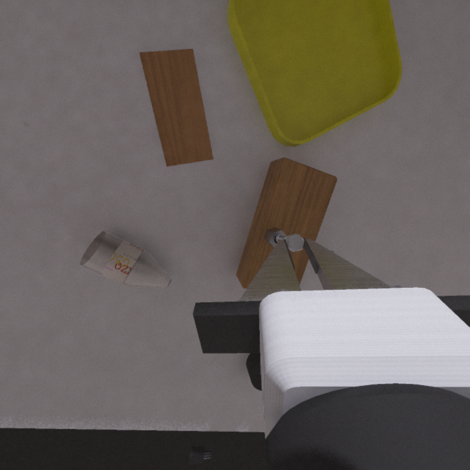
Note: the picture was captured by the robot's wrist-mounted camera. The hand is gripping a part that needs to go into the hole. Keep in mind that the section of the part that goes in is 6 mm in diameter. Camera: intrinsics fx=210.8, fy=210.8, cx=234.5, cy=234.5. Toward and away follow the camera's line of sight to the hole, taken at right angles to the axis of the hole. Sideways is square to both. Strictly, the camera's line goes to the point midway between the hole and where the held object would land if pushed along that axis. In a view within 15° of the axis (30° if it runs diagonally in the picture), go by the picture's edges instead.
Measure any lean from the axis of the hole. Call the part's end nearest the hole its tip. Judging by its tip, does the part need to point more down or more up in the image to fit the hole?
up
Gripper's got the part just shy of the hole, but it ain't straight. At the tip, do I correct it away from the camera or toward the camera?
Toward
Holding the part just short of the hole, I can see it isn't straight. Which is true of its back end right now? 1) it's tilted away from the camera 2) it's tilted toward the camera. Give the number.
2
